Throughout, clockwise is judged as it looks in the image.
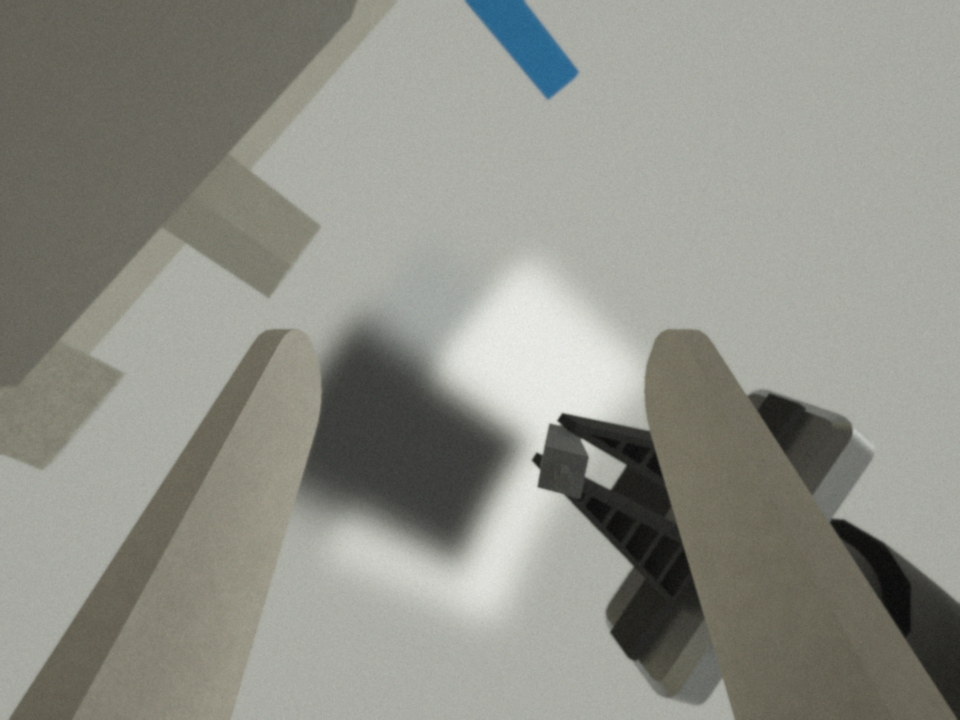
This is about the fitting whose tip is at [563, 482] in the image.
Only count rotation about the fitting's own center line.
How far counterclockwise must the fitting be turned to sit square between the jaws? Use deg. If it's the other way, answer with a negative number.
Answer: -20.2
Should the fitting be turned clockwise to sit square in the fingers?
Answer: Yes
